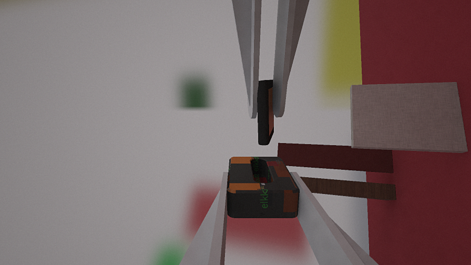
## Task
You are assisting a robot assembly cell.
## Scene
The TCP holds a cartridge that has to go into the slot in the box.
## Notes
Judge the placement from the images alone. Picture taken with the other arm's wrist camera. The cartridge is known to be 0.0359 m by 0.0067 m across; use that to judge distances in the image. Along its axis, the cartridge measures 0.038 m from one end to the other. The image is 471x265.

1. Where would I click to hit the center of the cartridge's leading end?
(266, 137)

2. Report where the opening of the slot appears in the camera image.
(260, 168)

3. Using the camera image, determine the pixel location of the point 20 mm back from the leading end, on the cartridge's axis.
(266, 108)

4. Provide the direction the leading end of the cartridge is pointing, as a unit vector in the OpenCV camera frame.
[0.05, 0.97, 0.23]

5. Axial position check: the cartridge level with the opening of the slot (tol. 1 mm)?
no

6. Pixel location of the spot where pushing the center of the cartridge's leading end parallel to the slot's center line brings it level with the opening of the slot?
(265, 163)

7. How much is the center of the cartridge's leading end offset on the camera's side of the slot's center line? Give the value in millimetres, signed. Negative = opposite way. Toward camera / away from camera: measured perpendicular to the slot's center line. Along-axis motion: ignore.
-10.9

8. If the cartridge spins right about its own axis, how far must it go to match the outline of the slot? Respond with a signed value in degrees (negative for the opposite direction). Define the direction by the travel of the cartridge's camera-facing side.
14.9

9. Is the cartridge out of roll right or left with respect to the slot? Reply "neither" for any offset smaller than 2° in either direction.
left

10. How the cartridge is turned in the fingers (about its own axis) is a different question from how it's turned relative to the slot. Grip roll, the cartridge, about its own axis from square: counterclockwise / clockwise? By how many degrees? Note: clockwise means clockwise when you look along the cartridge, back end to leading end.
20.5° clockwise

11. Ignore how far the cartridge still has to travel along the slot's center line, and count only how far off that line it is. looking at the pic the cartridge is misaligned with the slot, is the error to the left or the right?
to the right

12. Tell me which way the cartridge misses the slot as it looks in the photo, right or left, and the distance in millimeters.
Right, 3.4 millimeters

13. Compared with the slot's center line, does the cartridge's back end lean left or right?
left

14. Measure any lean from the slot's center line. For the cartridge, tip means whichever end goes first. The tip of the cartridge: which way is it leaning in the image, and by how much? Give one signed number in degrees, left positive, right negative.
-2.7°

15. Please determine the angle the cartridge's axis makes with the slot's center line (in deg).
2.8
